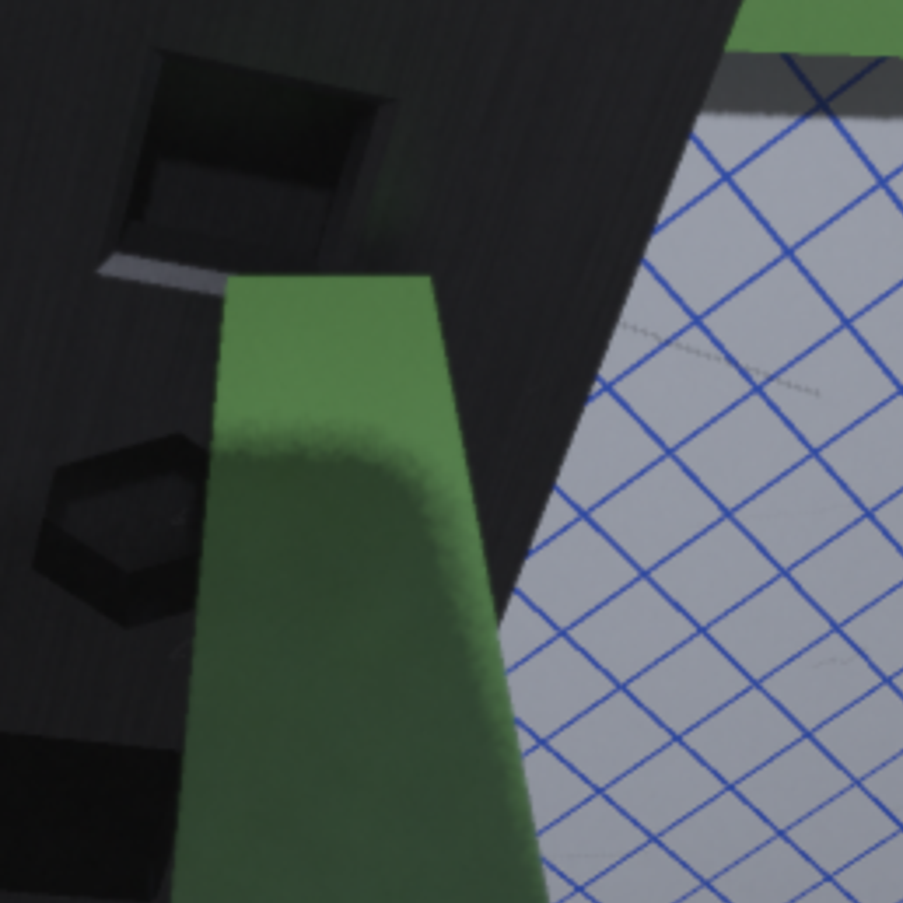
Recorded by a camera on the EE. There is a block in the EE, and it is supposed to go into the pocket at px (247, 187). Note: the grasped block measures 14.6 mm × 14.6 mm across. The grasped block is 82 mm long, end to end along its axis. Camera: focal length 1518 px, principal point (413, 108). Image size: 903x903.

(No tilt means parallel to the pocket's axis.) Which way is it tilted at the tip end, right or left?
right
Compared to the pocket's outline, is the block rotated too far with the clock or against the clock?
against
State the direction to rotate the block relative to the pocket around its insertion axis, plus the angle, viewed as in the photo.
clockwise, 14°
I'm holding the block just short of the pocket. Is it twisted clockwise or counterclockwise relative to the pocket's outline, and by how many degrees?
Counterclockwise, 14 degrees.
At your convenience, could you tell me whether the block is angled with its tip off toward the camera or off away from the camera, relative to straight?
Away
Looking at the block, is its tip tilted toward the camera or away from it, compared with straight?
away
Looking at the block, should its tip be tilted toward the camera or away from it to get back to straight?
toward
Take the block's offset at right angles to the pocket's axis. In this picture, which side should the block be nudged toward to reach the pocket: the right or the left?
It should be nudged toward the left.
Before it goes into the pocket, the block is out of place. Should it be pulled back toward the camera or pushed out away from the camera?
Pulled back
